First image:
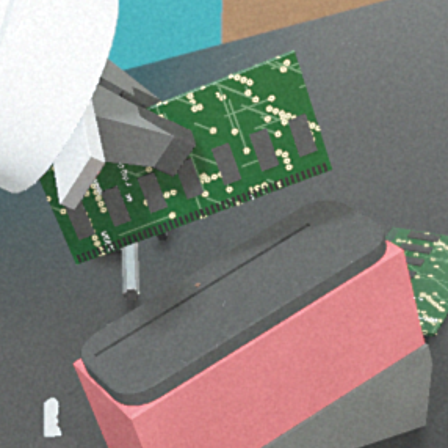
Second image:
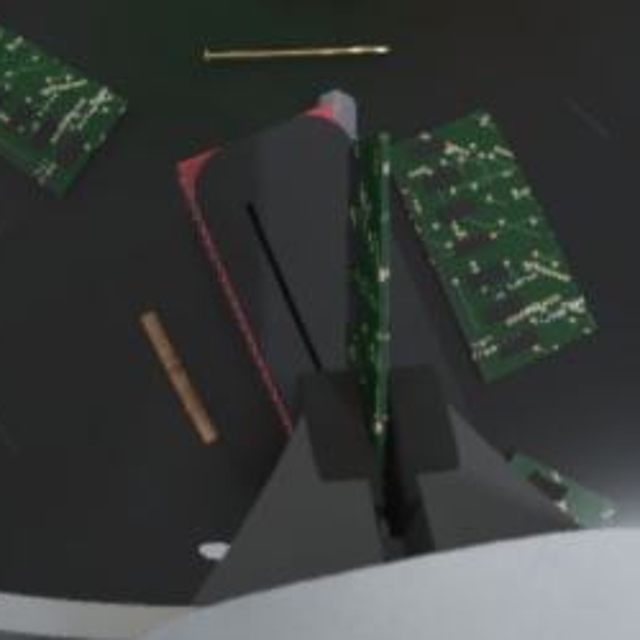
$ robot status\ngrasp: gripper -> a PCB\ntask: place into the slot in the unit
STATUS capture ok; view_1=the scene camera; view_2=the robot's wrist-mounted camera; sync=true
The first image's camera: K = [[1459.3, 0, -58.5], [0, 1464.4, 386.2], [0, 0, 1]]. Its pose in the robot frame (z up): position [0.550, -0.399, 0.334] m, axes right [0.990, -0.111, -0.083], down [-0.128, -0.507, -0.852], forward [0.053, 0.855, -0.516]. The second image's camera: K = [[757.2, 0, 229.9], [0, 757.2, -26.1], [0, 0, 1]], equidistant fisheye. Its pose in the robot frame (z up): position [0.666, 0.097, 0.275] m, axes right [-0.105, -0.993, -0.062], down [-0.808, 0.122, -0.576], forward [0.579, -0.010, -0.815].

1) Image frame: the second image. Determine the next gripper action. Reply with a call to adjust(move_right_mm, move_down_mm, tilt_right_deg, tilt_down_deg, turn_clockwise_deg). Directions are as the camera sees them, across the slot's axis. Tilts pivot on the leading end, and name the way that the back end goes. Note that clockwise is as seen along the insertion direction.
adjust(-0.8, 7.6, 6, -2, -23)
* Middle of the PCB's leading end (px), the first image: [201, 217]
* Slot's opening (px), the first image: [203, 289]
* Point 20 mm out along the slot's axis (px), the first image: [189, 247]
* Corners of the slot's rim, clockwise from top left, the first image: [98, 351], [302, 226], [305, 228], [101, 353]
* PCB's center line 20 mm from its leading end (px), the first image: [184, 171]
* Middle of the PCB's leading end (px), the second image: [348, 364]
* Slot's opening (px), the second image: [320, 371]
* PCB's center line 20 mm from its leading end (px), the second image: [359, 387]
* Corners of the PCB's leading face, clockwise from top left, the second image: [347, 160], [354, 160], [344, 546], [337, 547]
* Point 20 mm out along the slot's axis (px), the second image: [335, 387]
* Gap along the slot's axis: 31.5 mm
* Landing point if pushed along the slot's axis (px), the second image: [323, 343]
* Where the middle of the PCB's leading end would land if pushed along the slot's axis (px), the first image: [222, 284]
